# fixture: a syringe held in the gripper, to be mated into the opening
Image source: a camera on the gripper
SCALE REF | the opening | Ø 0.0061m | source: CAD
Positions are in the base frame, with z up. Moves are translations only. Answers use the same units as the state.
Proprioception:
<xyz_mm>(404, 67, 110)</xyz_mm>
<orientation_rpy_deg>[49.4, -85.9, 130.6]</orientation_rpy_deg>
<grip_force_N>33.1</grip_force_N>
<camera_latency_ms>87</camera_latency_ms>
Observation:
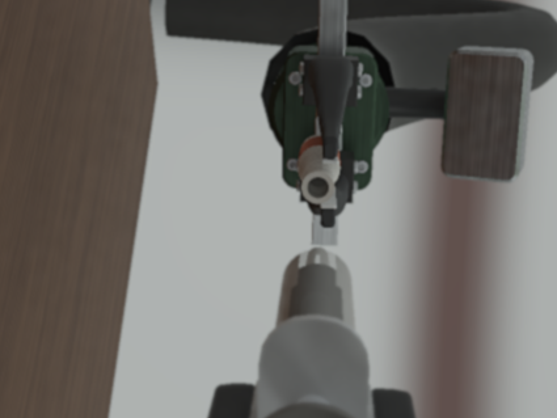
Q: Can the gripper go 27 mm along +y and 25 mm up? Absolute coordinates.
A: (404, 94, 135)
